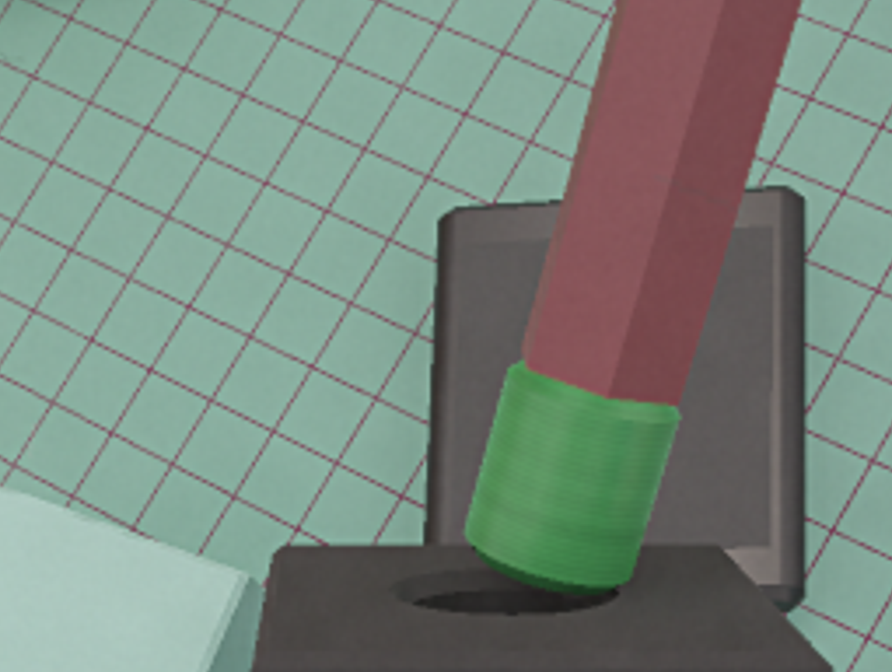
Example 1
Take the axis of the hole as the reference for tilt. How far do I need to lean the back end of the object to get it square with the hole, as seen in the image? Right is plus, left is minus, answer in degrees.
-14°
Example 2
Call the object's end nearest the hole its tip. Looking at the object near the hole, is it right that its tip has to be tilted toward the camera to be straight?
Yes
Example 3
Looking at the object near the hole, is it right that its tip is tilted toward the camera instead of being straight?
No
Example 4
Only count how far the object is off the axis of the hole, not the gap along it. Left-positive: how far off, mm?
-2.5 mm
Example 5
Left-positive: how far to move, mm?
2.5 mm
